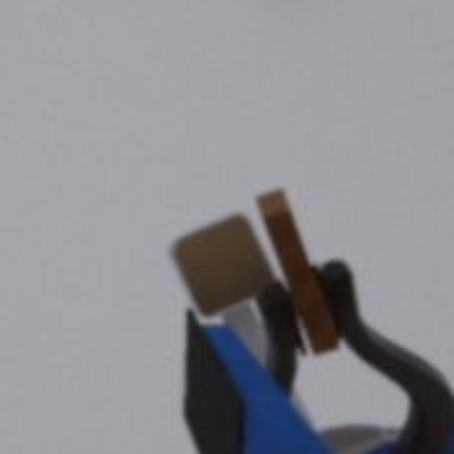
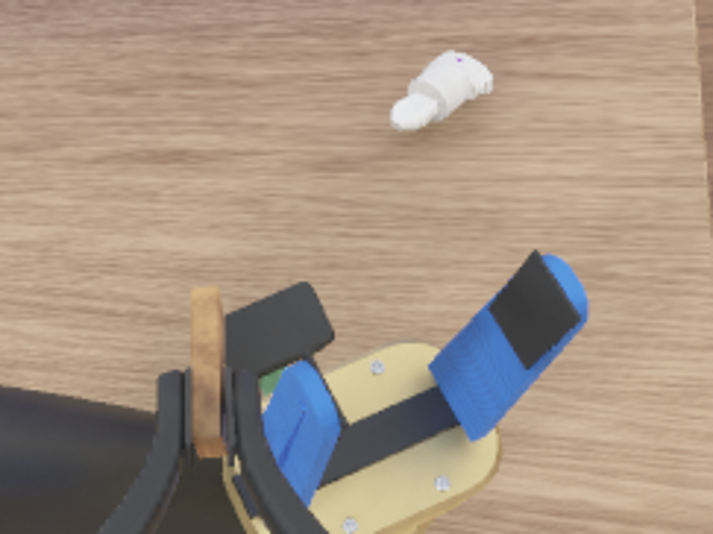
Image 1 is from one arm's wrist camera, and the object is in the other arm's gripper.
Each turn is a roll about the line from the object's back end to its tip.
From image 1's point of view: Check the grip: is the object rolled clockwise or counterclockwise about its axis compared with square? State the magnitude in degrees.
10.2 deg clockwise
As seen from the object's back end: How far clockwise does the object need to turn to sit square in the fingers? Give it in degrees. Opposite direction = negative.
10.2
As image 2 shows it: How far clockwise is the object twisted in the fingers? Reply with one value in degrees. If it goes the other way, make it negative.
-10.2
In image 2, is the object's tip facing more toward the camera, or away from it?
Away
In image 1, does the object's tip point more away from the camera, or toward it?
Toward
